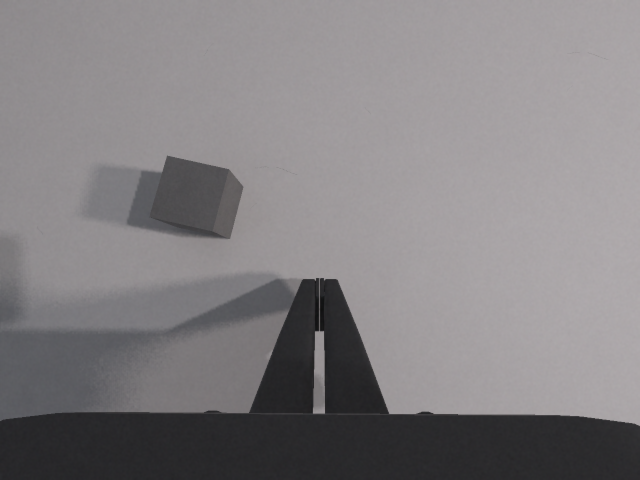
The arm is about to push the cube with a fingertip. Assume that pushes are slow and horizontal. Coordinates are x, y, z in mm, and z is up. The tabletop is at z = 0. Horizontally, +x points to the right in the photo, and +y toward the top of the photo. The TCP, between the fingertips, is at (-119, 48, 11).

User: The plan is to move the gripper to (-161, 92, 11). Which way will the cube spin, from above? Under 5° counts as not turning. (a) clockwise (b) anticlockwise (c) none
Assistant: b
